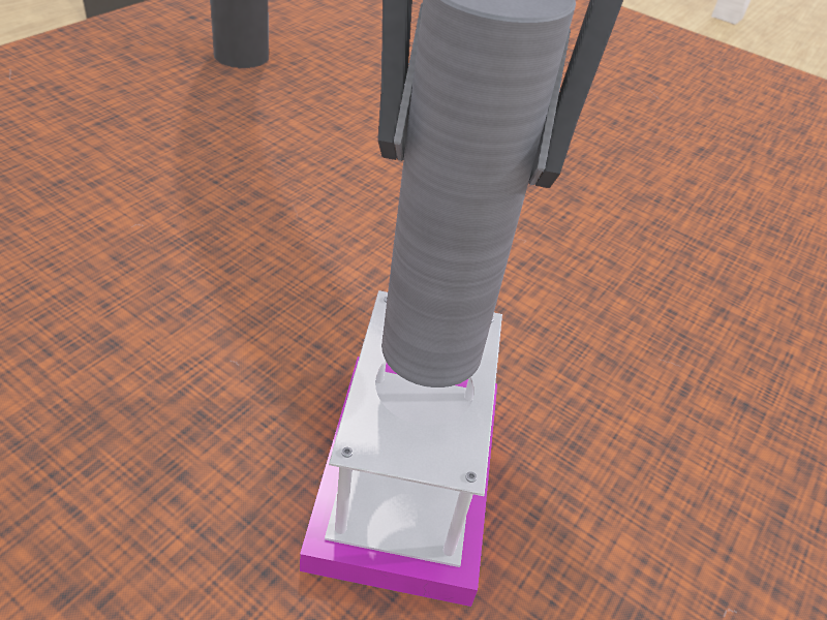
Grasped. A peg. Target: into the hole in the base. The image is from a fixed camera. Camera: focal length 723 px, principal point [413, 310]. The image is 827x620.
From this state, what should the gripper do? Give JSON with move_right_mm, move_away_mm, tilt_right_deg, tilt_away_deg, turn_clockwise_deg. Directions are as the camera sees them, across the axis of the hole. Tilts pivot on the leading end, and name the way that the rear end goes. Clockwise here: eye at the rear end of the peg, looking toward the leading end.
{"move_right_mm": 0.0, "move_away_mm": 0.0, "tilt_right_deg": 0, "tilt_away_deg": 0, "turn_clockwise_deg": 0}

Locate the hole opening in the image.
[424, 384]

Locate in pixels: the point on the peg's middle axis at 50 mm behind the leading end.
[450, 248]

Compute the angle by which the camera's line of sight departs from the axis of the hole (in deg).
40°

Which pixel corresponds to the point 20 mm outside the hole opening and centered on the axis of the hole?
[431, 351]

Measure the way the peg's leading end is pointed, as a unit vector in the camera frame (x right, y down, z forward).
[-0.11, 0.71, 0.69]

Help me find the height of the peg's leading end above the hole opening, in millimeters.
21 mm

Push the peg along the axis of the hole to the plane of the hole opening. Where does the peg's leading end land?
[424, 384]
